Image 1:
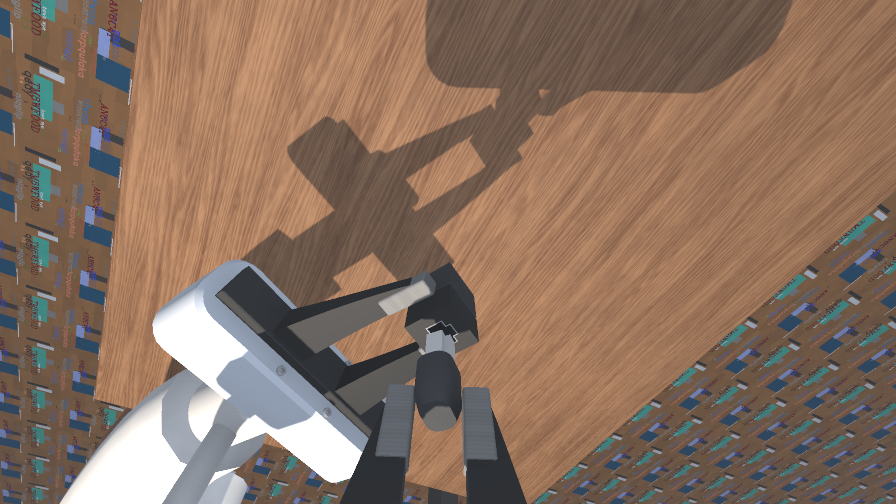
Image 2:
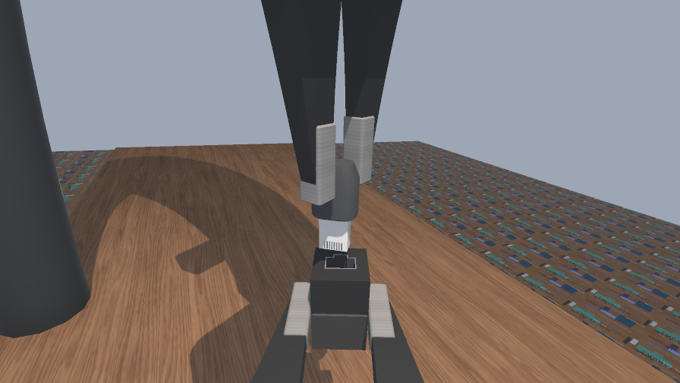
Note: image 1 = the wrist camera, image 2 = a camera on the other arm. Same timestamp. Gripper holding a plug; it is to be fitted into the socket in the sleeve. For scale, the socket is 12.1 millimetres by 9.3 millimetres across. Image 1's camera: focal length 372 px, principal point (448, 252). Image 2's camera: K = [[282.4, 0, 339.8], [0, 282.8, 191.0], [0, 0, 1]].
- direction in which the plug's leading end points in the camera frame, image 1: [0.00, -0.43, 0.90]
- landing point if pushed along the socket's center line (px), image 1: (440, 330)
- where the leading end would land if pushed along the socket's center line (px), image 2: (334, 261)
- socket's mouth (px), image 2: (340, 262)
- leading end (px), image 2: (334, 246)
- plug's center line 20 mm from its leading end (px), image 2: (335, 201)
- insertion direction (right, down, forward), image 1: [0.00, -0.44, 0.90]
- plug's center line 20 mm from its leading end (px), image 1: (438, 379)
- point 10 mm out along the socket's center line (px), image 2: (341, 242)
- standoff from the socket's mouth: 8 mm
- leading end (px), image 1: (439, 342)
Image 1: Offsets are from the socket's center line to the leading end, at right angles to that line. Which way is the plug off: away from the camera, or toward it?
toward
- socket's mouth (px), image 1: (442, 335)
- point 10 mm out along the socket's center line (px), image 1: (441, 351)
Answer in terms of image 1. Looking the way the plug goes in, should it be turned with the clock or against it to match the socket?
Against it
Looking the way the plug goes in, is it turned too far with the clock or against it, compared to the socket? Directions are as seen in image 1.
With it
